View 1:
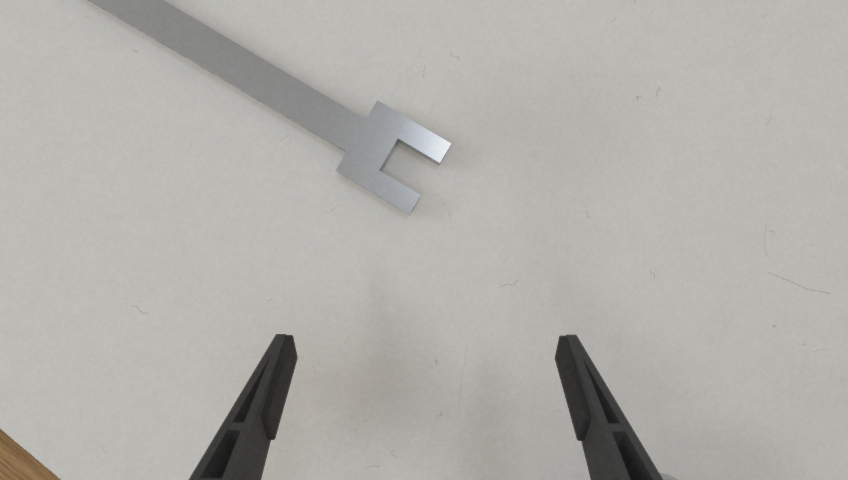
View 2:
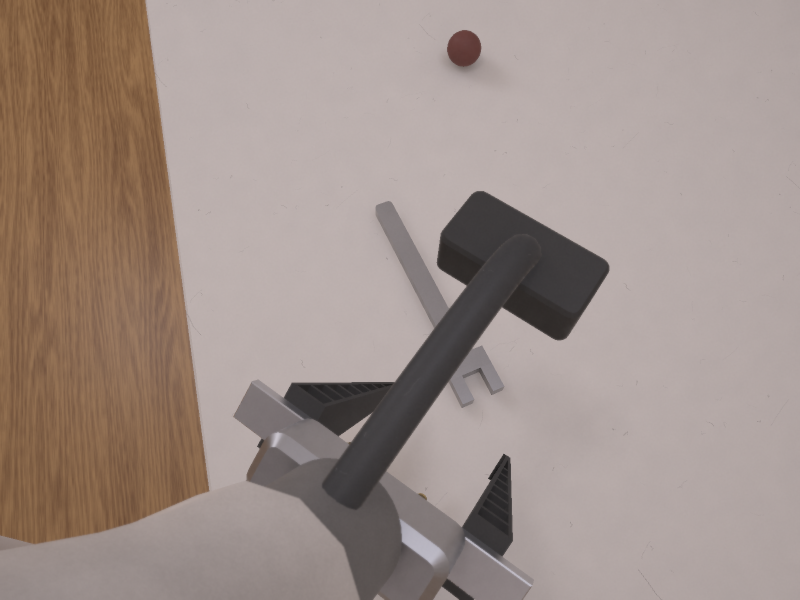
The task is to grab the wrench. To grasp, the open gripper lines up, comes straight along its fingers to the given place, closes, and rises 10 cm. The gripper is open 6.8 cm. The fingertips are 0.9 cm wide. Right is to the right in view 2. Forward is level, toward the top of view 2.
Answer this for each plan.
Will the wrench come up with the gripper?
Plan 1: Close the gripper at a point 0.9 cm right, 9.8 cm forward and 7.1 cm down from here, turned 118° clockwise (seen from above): Yes.
